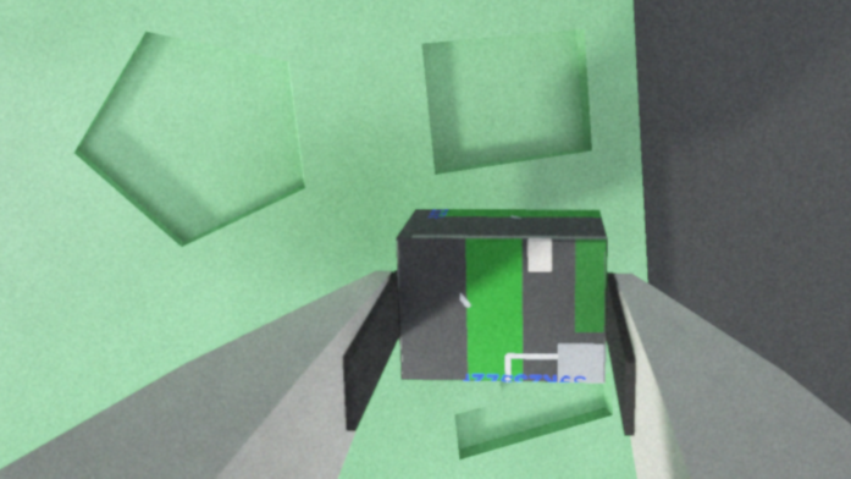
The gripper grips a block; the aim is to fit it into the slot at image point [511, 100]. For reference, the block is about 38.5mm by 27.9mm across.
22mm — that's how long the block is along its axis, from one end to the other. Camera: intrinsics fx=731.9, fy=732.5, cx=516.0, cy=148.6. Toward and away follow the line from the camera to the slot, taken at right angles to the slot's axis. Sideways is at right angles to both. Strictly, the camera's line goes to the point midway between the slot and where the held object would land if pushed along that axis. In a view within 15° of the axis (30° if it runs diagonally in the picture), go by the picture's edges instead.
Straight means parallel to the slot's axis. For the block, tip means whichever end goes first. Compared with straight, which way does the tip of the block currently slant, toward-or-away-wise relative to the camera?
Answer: Away from the camera
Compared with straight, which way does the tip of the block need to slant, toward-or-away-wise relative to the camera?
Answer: Toward the camera
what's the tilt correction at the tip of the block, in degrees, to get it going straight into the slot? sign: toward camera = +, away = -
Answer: +19.7°
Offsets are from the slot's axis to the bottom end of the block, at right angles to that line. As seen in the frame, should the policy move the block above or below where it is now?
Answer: Above
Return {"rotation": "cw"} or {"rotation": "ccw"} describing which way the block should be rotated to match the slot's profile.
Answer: {"rotation": "ccw"}
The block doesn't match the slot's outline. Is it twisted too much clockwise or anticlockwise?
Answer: clockwise
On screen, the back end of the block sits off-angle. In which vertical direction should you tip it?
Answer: Up
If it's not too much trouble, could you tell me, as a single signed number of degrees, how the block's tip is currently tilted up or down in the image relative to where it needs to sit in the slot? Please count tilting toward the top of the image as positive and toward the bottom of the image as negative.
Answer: +12.5°
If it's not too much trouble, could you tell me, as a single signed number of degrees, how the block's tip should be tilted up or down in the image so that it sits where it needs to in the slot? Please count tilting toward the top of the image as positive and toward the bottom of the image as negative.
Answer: -12.5°
